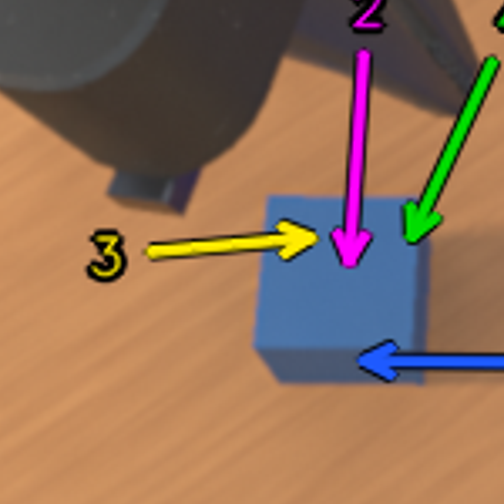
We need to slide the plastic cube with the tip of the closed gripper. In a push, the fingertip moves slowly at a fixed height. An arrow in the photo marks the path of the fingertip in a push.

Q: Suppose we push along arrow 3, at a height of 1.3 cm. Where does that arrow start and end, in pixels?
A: From [151, 251] to [310, 237]

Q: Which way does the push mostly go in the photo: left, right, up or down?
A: right

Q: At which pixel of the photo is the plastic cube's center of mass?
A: [347, 292]

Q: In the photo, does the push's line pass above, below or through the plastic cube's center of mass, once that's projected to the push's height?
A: Above it

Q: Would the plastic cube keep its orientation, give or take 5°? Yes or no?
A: No
